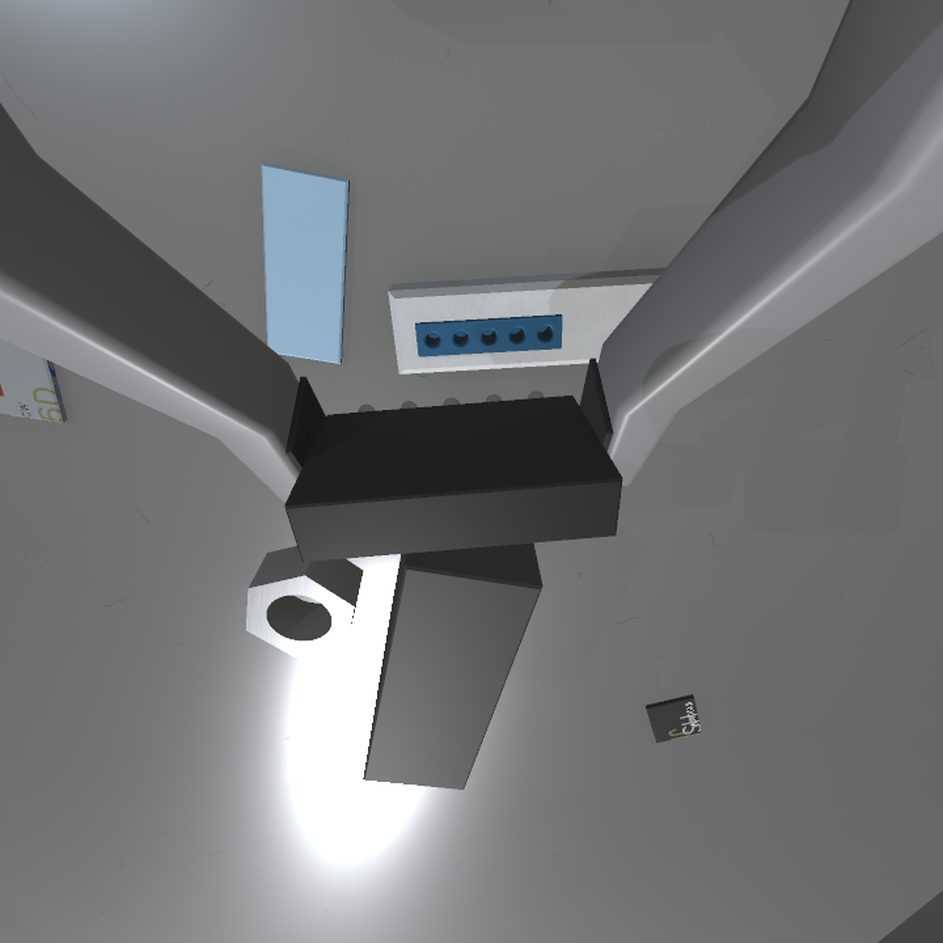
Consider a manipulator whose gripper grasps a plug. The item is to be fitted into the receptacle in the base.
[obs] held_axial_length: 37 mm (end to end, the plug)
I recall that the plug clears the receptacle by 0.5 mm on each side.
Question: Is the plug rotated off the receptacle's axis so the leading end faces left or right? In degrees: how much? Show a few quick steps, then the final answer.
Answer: Leading end at (451, 405)
30 mm back along its center line: (455, 493)
If it were straight, that would be at (448, 489)
The difference has a component of 7.5 px right
At about 7.34 px/mm, that's 7.5 / 7.34 = 1.0 mm
Its rear end leans asin(1.0 / 30) = 2° that way, so its leading end points left
Answer: left, 2°
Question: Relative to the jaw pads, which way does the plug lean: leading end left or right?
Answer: left
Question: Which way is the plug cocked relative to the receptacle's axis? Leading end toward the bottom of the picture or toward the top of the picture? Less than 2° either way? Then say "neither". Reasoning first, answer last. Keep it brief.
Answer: Leading end at (451, 405)
30 mm back along its center line: (455, 493)
If it were straight, that would be at (448, 489)
The difference has a component of 4.2 px toward the bottom of the picture
At about 6.21 px/mm, that's 4.2 / 6.21 = 0.7 mm
Its rear end leans asin(0.7 / 30) = 1° that way, so its leading end points toward the top of the picture
Answer: neither
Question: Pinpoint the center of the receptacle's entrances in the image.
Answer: (489, 336)
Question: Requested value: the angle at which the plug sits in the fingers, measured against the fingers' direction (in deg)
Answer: 63°
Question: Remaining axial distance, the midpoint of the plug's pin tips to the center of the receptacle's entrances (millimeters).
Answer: Can't tell exactly from nearly end-on: probably 47 to 62 mm. A look from the side would settle it.
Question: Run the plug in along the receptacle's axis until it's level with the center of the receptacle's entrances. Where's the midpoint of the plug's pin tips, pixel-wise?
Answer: (454, 334)
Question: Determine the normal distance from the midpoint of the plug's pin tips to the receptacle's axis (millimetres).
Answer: 9.9 mm
